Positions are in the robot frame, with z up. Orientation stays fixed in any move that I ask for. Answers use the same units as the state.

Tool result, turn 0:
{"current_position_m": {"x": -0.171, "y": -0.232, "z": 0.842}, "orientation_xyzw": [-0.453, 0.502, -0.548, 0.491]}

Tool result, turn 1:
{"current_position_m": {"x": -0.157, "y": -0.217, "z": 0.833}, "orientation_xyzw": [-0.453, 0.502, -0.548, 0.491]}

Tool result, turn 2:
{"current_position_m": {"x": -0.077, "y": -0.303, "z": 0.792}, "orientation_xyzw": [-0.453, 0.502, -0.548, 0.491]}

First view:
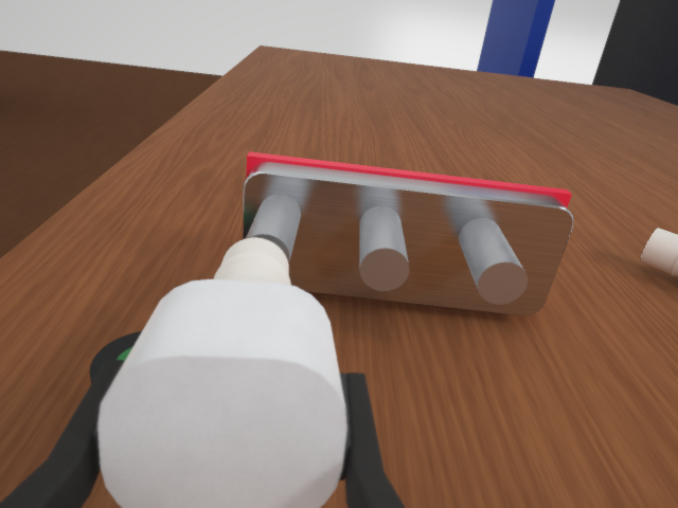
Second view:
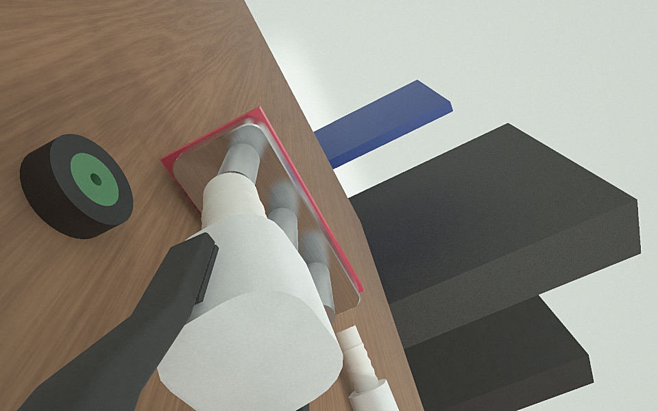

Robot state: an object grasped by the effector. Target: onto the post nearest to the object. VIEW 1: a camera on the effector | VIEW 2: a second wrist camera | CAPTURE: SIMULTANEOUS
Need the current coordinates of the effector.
{"x": -0.077, "y": -0.303, "z": 0.792}
